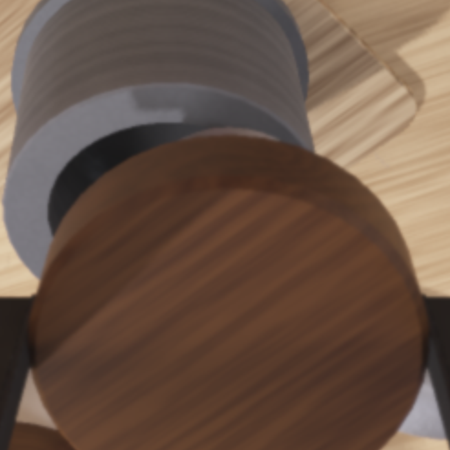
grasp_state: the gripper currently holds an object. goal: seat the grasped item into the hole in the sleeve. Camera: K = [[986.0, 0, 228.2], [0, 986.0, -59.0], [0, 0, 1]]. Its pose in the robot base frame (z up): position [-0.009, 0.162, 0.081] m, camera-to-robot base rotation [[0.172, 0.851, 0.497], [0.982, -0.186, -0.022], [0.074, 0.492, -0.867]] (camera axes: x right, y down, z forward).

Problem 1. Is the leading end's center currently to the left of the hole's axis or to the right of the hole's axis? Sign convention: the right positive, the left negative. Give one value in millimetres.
8.5
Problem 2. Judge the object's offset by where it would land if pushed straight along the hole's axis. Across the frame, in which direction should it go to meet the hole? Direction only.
left
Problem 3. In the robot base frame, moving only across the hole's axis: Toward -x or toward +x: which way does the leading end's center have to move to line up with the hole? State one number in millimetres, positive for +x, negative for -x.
0.9
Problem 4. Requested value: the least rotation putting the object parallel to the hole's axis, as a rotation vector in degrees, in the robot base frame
[-2, 12, 0]
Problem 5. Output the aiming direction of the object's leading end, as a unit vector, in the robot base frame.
[0.22, 0.04, -0.98]
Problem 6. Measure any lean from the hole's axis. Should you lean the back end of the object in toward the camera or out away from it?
away
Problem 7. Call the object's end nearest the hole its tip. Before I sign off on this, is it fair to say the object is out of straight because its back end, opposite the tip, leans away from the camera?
No
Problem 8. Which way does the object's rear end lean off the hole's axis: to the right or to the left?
Left
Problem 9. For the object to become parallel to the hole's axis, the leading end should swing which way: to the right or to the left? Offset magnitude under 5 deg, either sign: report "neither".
neither
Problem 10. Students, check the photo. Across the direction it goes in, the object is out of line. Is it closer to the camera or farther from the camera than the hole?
Closer
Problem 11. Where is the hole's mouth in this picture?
(164, 212)
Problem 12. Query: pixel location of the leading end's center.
(228, 212)
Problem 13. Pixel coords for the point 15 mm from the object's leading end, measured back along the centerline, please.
(228, 284)
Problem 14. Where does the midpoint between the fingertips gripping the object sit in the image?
(228, 310)
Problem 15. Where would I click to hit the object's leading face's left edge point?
(134, 215)
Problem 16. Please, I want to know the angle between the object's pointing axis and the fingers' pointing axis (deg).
0
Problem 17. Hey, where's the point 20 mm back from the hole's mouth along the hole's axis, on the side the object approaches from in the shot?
(167, 337)
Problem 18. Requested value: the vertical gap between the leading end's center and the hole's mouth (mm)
2.9
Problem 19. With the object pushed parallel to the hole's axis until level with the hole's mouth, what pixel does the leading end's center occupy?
(227, 196)
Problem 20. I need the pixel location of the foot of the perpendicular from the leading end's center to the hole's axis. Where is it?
(165, 228)
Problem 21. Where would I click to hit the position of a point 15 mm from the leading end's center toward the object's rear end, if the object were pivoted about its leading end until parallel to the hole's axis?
(237, 304)
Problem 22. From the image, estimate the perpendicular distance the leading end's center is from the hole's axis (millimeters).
8.8
